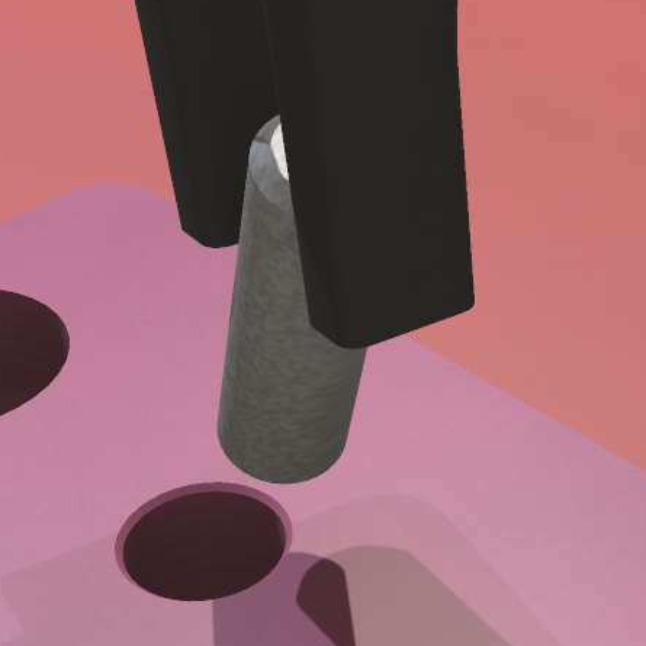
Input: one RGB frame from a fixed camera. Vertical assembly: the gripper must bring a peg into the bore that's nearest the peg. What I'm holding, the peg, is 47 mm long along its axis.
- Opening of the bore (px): (204, 539)
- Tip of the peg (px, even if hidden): (281, 436)
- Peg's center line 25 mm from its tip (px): (304, 299)
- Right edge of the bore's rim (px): (285, 529)
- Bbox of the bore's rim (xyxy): [121, 486, 285, 596]
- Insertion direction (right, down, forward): [-0.04, 0.83, 0.56]
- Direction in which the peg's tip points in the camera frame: [-0.24, 0.60, 0.76]
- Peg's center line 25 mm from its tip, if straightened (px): (265, 241)
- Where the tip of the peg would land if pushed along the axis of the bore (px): (288, 519)
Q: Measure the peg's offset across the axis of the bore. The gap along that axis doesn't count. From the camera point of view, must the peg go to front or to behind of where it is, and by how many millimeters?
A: To front, 1.5 mm
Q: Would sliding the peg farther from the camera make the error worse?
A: Yes
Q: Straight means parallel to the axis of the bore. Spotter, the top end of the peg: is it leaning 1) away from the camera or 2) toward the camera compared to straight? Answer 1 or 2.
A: 2
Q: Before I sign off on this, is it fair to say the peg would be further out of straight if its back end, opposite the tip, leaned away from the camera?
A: No
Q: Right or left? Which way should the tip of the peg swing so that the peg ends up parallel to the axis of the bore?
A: Right
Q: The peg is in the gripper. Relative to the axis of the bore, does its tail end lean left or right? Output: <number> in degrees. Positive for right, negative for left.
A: 7
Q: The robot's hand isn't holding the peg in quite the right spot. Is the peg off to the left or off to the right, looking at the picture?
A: It's off to the right.
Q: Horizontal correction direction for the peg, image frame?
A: left
